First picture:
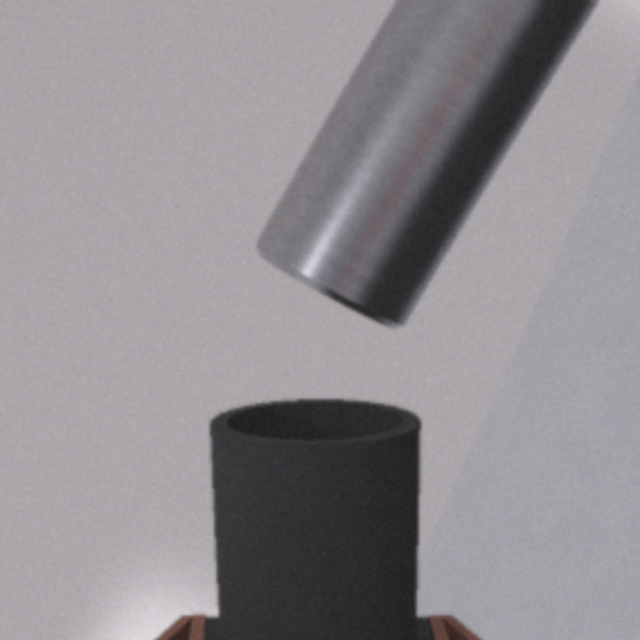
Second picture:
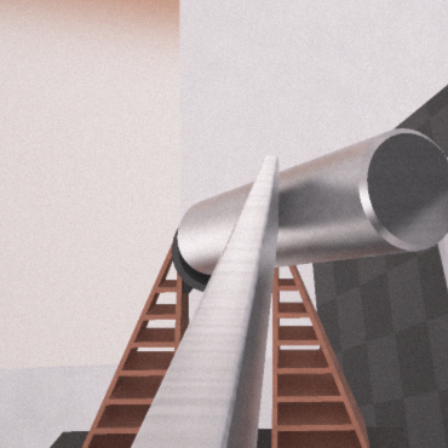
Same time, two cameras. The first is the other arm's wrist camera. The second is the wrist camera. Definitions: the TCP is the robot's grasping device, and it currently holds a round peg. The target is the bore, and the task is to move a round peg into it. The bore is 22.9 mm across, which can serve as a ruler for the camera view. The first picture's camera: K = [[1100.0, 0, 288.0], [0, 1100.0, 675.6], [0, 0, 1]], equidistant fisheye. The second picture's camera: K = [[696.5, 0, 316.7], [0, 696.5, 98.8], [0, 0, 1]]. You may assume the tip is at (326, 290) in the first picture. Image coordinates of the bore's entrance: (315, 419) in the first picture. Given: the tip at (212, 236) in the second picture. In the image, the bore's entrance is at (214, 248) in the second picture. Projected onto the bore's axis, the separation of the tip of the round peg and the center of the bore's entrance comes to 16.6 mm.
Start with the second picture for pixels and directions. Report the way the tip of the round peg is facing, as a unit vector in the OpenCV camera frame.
[-0.49, 0.25, 0.83]

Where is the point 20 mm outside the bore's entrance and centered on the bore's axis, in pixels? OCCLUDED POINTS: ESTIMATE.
(204, 243)

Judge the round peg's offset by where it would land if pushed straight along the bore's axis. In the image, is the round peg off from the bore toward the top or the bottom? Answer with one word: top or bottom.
top

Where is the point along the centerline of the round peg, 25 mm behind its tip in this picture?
(247, 228)

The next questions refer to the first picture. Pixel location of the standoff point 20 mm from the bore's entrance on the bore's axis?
(312, 266)

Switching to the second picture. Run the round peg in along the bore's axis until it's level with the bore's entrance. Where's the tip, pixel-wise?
(220, 241)

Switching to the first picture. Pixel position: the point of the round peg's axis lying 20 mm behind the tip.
(404, 156)

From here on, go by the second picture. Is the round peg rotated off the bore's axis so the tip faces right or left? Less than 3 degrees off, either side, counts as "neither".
Left

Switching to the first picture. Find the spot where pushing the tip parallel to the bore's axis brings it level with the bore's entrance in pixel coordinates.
(328, 415)

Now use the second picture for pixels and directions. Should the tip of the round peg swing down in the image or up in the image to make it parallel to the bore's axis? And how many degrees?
Up, 1 degree

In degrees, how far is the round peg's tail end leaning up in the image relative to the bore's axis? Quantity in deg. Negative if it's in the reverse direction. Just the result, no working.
1

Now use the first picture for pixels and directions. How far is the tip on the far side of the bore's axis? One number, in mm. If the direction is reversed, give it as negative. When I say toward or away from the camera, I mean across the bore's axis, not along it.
2.2

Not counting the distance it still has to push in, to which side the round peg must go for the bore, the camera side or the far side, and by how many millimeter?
To the camera side, 2.2 mm.
